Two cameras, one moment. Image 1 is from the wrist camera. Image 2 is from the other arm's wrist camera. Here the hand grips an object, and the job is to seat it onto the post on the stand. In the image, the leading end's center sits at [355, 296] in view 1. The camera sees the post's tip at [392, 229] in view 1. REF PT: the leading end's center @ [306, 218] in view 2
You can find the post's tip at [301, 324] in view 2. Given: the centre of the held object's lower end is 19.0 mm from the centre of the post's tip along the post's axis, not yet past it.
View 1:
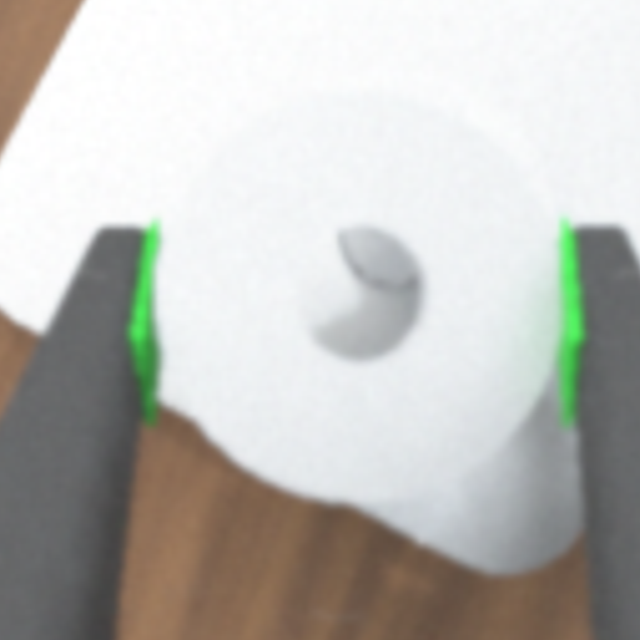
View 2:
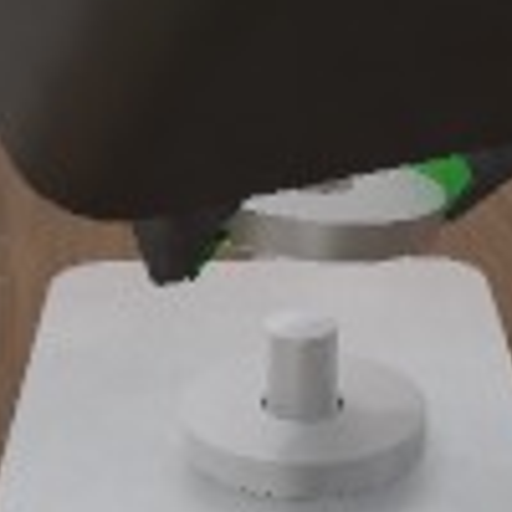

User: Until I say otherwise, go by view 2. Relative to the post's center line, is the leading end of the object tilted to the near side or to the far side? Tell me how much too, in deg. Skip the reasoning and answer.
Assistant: Near side, 4 degrees
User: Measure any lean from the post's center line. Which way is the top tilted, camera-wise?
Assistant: Away from the camera.
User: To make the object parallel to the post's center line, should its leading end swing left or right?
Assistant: Right
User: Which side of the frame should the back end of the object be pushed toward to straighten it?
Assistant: Left
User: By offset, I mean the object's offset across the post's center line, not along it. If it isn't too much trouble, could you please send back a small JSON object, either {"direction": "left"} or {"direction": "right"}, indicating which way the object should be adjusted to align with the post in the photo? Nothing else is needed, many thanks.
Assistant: {"direction": "left"}
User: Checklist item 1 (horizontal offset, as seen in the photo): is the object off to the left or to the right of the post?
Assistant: Right
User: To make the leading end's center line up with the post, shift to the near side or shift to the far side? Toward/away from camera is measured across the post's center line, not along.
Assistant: Far side
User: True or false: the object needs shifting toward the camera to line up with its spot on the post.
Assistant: False
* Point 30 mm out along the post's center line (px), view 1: [389, 207]
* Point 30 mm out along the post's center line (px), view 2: [299, 122]
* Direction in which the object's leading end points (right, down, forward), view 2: [-0.08, 0.96, 0.27]
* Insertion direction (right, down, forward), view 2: [0.04, 0.94, 0.33]
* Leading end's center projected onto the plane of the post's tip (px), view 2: [307, 347]
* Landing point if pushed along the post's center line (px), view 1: [360, 301]
